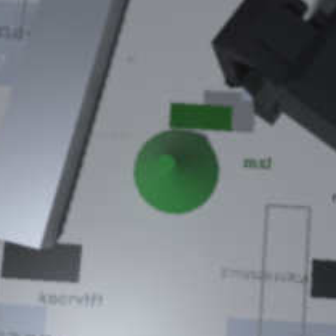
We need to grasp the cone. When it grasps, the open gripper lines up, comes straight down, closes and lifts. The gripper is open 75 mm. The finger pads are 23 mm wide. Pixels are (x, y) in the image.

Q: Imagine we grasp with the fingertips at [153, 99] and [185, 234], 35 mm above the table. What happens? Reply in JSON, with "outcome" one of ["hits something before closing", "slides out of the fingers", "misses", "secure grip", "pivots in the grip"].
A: {"outcome": "secure grip"}
